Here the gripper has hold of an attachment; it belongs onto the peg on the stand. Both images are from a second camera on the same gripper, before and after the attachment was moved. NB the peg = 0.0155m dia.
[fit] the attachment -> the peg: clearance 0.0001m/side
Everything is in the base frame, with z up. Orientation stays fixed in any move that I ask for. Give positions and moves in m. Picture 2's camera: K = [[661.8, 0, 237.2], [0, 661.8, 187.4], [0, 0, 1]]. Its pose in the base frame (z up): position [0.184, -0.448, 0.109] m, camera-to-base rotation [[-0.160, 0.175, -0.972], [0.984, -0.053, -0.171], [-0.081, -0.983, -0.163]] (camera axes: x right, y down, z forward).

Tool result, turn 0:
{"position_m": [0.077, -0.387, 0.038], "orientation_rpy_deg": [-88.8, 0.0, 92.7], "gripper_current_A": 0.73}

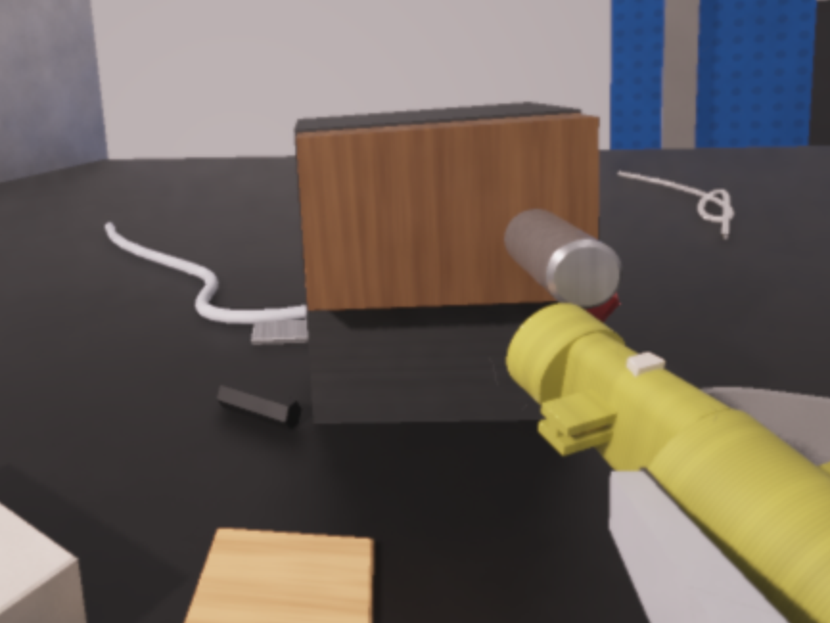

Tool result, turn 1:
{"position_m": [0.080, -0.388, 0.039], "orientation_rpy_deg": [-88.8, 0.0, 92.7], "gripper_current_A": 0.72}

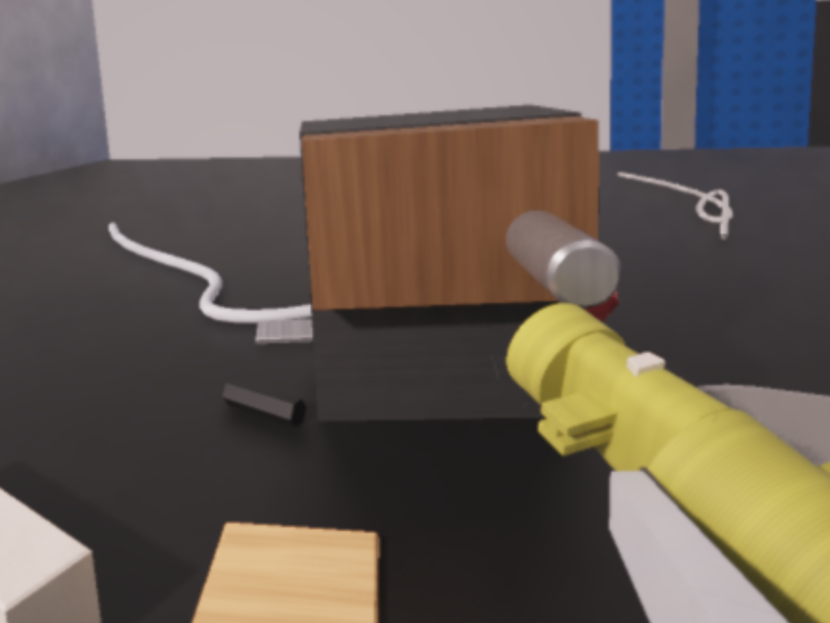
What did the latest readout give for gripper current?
0.72 A
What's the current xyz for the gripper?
[0.080, -0.388, 0.039]
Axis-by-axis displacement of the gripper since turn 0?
[0.003, -0.001, 0.001]
